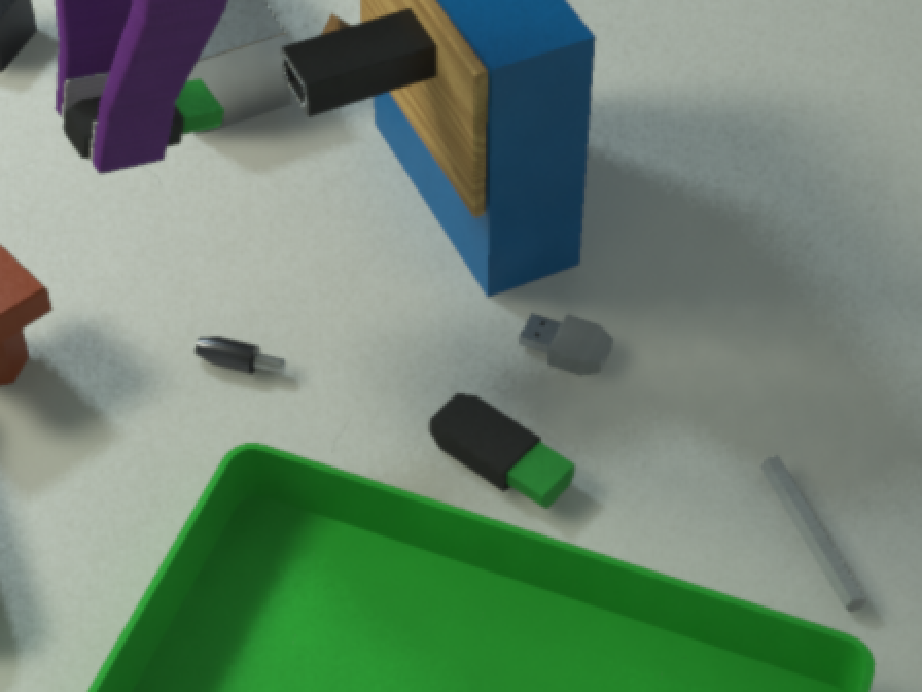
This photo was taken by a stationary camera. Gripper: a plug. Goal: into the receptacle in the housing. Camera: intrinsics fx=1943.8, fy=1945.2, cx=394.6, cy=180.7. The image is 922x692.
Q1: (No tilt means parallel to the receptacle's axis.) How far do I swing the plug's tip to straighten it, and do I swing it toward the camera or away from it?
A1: 14°, toward the camera
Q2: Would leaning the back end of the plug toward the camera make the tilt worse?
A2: Yes
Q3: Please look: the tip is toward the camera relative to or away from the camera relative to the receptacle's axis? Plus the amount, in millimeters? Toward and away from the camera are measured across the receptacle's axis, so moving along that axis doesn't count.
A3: Unclear from this view: somewhere between 15.0 mm toward and 2.0 mm toward. I'd look again from closer, or from another side.
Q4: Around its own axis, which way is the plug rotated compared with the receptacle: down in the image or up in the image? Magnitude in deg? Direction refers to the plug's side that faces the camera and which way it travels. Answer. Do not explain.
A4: Down, 1°
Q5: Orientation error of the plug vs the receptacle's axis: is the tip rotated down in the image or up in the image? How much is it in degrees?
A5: Down, 5°
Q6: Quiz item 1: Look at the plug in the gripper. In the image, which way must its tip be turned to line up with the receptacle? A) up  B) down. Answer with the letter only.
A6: A
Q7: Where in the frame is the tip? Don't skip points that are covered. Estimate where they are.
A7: (211, 105)
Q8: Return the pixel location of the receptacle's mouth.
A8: (294, 82)
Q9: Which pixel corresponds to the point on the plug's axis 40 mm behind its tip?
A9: (99, 128)
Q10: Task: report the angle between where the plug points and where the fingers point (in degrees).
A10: 90°
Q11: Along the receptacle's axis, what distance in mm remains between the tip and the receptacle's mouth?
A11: 30.4 mm
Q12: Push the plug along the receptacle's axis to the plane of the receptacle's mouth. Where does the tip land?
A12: (297, 78)
